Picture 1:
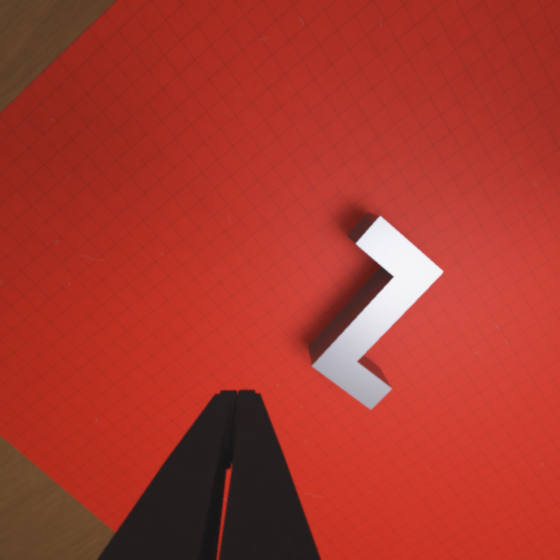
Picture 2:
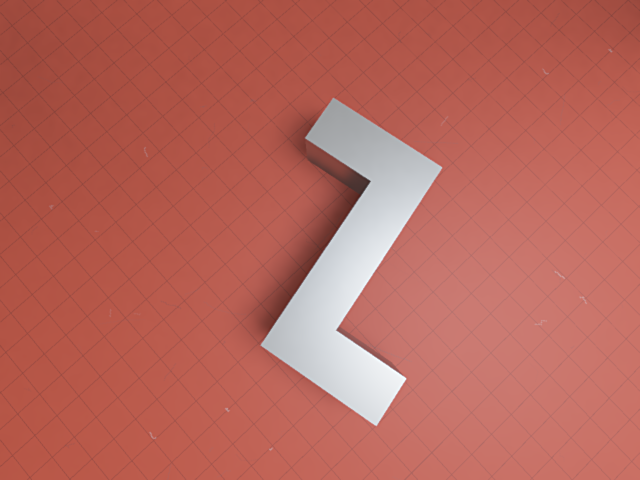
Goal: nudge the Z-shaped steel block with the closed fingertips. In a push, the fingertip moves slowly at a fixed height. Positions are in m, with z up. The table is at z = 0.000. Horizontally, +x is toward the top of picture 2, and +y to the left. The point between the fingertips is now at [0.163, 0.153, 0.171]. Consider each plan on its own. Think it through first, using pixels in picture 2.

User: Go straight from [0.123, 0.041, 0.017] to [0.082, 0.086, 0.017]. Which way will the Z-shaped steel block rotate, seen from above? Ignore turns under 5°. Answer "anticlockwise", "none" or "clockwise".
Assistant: Center of mass: [350, 256]
Path: [395, 296] to [305, 381]
Looking along the push, its line passes 0.030 m left of the center of mass.
Pushing on the left turns it clockwise.
Answer: clockwise

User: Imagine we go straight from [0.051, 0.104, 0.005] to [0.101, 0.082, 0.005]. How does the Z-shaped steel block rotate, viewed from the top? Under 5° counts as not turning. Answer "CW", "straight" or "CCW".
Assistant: Center of mass: [350, 256]
Path: [271, 437] to [314, 338]
The line of the push goes through the center of mass.
That leaves almost no lever to turn it.
Answer: straight

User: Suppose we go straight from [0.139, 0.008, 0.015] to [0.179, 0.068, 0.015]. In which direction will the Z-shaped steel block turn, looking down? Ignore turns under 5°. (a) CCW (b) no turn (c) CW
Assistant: Center of mass: [350, 256]
Path: [458, 266] to [341, 189]
Looking along the push, its line passes 0.027 m right of the center of mass.
Pushing on the right turns it counterclockwise.
Answer: a
